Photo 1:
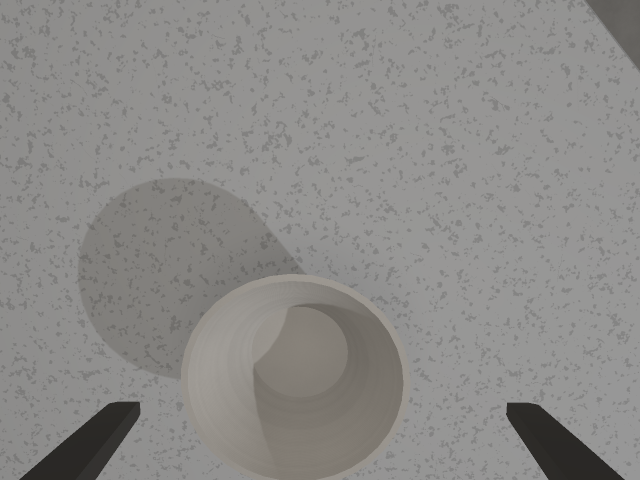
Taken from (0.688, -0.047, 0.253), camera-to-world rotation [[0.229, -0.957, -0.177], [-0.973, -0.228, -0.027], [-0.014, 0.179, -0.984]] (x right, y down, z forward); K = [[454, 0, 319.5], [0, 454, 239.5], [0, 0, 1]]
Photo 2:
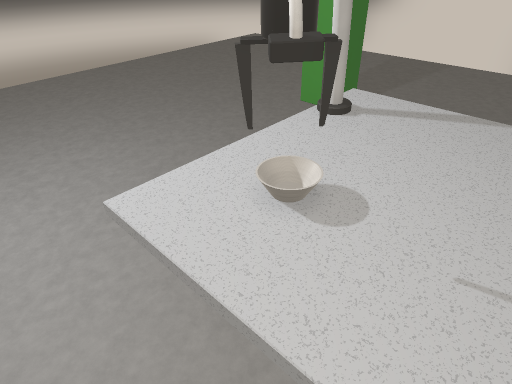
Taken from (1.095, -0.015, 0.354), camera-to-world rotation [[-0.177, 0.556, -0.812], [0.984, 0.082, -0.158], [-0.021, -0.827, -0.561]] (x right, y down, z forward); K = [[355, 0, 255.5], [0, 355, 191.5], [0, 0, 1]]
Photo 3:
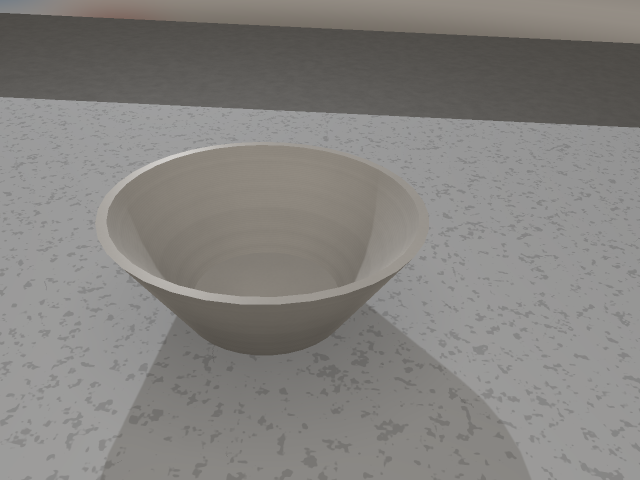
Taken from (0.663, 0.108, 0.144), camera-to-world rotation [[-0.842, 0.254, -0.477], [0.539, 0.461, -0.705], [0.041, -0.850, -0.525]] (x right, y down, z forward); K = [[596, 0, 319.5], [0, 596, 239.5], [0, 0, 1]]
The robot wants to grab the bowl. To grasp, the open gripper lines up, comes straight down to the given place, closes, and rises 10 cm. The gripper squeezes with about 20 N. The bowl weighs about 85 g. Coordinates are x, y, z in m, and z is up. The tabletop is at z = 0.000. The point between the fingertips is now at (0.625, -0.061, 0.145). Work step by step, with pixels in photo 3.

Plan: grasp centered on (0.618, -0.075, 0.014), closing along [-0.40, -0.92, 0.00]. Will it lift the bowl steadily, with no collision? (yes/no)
Open fingertips: (150, 215) and (124, 370)
Their height above the table: 0.014 m
Way in: clear.
The fingers overlap it by 0.028 m from their tips.
They meet a corner or a slope.
That's too steep for friction to hold.
Answer: no
